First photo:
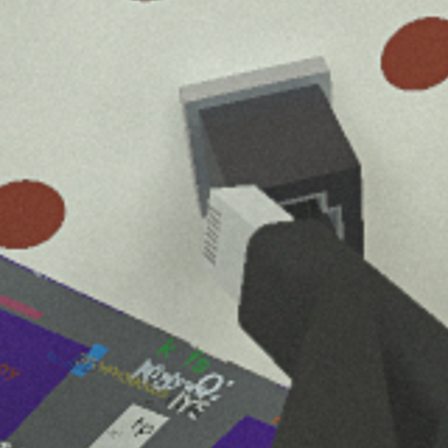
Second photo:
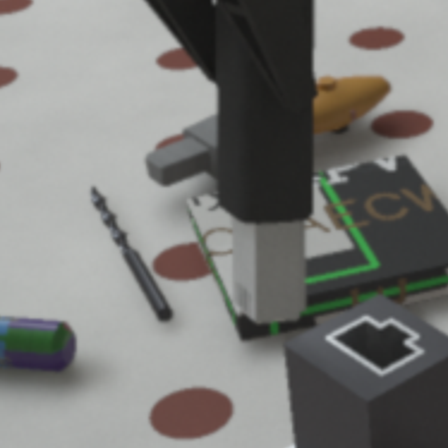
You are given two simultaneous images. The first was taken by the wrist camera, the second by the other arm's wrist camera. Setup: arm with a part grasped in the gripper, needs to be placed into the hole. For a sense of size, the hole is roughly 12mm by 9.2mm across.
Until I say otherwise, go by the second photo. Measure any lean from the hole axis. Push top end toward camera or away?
toward
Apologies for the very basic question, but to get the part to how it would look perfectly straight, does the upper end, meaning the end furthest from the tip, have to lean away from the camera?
No
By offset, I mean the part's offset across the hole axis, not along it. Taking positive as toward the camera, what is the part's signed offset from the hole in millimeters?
-1.9 mm
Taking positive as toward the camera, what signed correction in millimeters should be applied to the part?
+1.9 mm
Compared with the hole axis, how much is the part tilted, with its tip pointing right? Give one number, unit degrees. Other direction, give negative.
-5
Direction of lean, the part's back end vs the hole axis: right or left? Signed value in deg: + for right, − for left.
5
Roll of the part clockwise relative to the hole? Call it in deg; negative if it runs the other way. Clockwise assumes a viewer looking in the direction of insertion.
18
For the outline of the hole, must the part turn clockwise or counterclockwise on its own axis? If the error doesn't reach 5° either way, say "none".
counterclockwise
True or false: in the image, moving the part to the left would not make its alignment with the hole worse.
False
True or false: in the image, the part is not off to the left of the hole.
False
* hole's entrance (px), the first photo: (300, 232)
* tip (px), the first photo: (226, 225)
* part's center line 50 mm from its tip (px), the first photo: (436, 419)
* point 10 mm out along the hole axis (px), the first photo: (320, 277)
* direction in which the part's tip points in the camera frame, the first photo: [-0.54, -0.50, 0.68]
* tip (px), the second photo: (265, 310)
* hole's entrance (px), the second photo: (374, 344)
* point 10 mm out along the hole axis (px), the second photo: (370, 289)
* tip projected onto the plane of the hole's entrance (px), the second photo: (269, 347)
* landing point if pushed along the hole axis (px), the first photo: (215, 195)
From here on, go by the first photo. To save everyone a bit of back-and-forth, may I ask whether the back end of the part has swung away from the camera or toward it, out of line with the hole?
Toward
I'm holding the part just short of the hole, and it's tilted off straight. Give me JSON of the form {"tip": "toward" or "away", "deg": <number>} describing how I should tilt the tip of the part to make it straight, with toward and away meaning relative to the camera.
{"tip": "toward", "deg": 8}
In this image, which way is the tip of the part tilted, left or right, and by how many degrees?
Left, 16 degrees
